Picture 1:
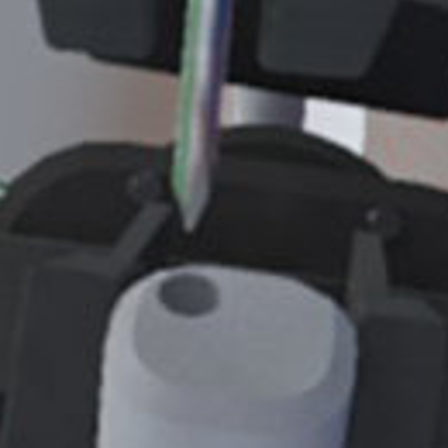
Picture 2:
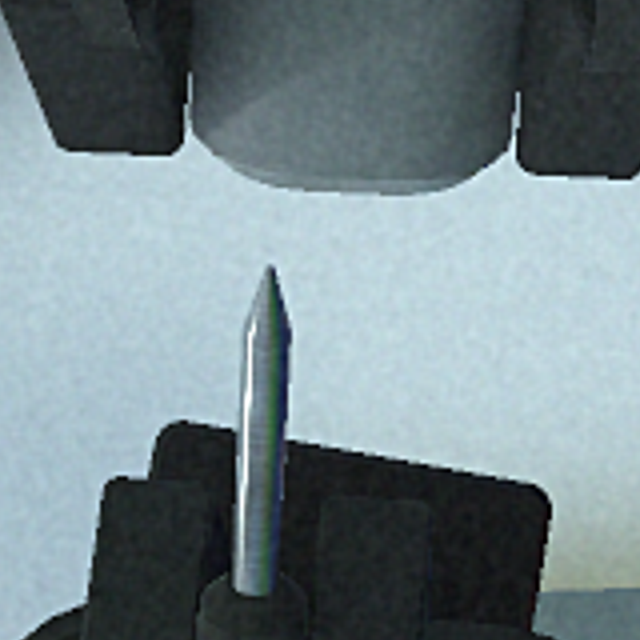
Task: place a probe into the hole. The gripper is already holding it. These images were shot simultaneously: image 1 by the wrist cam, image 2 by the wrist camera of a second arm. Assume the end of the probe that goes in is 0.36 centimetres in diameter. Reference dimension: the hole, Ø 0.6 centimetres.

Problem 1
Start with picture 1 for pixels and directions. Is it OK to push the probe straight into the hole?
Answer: Yes. It's lined up and straight, so slide it straight in.
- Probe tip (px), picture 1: [189, 228]
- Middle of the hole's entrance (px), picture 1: [189, 294]
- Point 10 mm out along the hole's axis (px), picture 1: [198, 212]
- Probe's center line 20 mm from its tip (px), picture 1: [206, 50]
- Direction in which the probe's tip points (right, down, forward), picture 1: [-0.10, 0.81, 0.58]
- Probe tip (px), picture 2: [270, 264]
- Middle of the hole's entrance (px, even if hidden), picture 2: [283, 162]
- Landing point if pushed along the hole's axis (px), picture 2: [274, 159]
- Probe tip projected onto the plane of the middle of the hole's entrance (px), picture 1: [182, 297]
